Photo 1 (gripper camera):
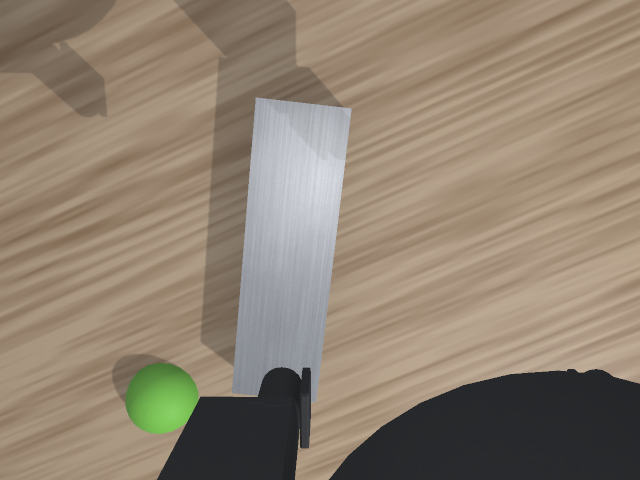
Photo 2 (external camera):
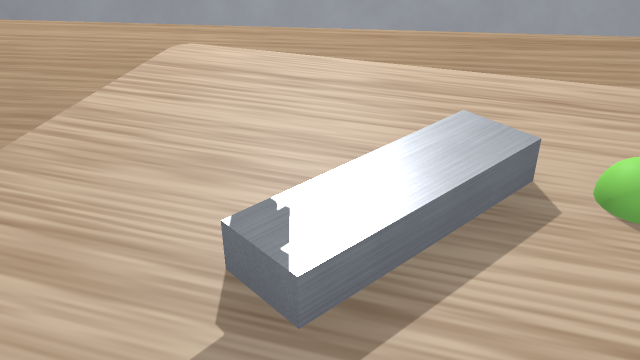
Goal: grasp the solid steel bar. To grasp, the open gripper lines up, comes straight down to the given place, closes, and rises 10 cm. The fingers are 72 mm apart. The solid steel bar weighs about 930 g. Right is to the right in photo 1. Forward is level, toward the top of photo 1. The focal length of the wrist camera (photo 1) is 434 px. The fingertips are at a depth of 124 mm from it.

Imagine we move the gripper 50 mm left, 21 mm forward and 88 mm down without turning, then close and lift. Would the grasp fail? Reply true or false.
false

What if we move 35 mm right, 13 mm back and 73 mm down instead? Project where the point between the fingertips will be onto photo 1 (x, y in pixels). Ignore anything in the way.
[471, 334]

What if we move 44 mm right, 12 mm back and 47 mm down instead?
[517, 359]

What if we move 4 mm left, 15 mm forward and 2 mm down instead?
[423, 339]

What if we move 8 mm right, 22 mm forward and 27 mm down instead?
[444, 290]
